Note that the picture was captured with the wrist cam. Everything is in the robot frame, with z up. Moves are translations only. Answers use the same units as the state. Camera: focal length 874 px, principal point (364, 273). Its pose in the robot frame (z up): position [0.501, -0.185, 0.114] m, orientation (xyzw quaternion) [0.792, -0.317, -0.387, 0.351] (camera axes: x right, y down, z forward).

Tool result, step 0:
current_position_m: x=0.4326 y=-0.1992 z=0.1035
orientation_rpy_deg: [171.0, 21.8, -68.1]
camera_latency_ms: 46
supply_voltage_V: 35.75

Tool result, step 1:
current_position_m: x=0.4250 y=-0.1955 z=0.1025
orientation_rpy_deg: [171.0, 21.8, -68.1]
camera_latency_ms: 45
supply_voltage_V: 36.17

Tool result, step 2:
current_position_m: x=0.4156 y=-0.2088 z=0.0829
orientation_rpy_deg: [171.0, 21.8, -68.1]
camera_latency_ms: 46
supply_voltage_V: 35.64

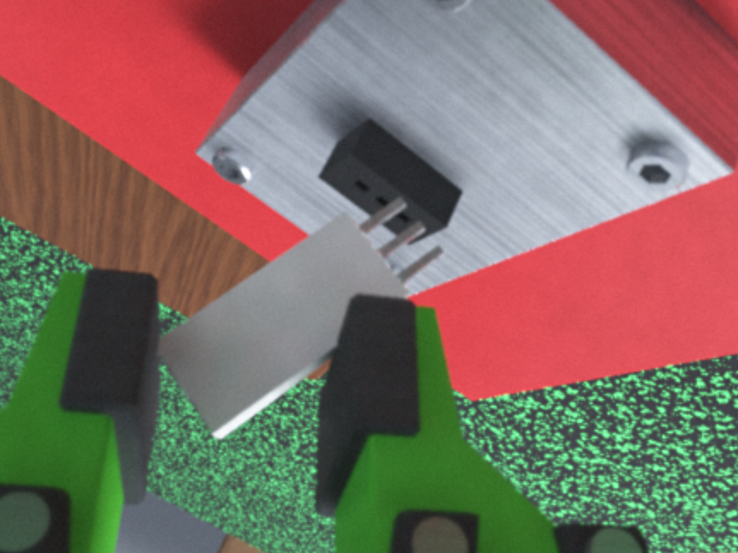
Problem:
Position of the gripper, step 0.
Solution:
x=0.4326 y=-0.1992 z=0.1035
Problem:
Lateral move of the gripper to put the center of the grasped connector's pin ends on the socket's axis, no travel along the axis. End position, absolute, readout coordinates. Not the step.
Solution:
x=0.4008 y=-0.2085 z=0.0829
